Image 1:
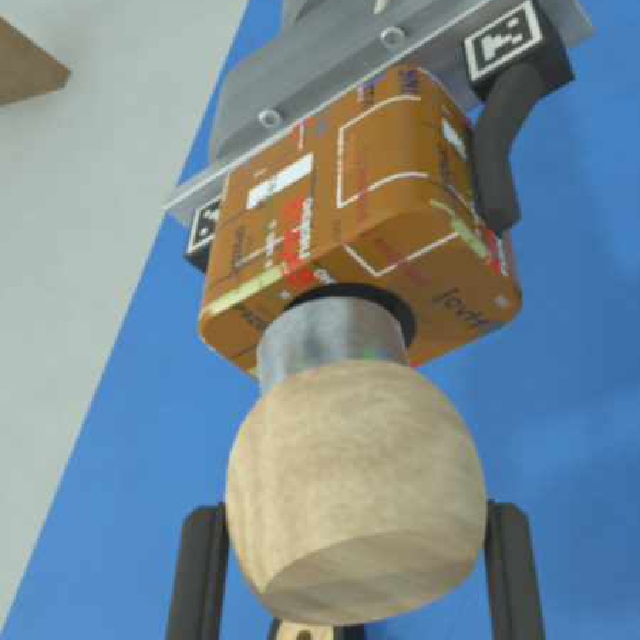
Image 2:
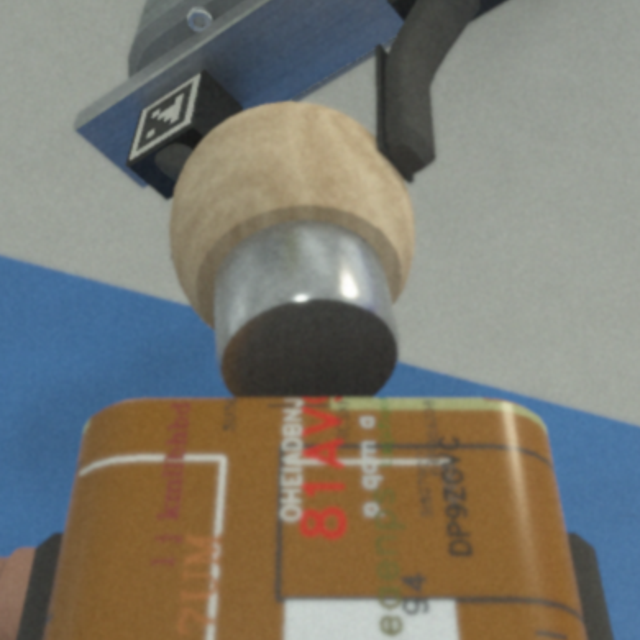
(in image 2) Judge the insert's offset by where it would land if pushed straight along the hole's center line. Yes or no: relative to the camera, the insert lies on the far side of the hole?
No

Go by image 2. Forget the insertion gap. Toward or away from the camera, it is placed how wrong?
Too much toward the camera

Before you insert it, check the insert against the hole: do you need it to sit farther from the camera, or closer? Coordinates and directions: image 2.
Farther

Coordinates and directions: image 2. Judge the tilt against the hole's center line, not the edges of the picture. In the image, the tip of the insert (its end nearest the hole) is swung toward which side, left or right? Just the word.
right

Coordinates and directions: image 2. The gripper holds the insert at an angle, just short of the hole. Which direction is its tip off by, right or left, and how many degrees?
Right, 6 degrees

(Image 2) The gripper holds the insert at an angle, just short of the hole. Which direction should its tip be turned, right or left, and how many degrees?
Left, 6 degrees

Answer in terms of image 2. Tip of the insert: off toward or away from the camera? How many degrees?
Toward, 8°

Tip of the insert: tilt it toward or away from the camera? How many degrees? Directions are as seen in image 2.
Away, 8°

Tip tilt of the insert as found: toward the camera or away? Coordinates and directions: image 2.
As found, the tip is tilted 8° toward the camera.

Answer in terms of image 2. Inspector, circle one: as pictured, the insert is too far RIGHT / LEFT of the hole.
Left

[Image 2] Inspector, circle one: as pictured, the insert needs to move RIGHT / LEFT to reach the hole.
Right

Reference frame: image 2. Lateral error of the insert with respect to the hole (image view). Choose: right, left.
Left
